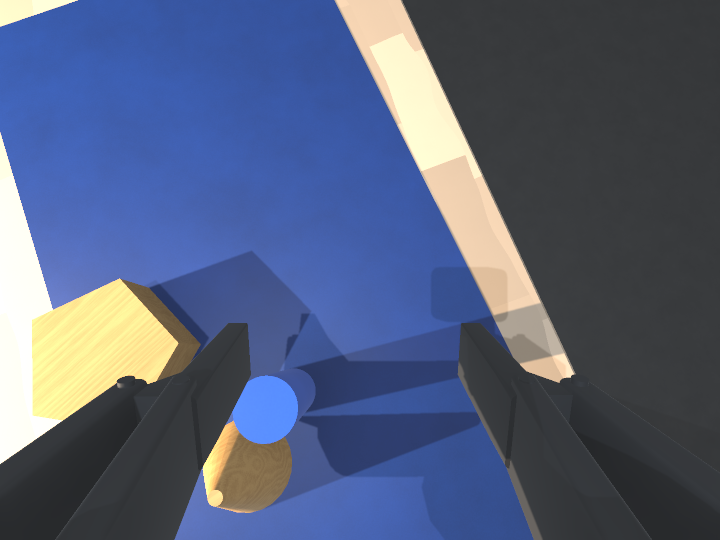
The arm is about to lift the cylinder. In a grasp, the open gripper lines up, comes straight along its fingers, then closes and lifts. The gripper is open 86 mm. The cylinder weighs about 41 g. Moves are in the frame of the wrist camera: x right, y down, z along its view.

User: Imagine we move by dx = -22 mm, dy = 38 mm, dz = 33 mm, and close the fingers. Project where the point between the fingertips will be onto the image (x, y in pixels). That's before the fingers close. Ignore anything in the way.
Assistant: (310, 414)

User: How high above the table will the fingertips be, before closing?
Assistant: 47 mm

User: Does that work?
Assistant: Yes

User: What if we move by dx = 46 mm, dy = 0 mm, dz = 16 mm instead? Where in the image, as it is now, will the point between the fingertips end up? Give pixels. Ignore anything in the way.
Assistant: (458, 343)

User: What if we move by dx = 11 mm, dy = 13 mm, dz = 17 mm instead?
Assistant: (379, 371)

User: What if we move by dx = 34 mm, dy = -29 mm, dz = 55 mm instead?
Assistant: (419, 276)

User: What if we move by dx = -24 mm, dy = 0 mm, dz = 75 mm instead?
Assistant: (316, 325)
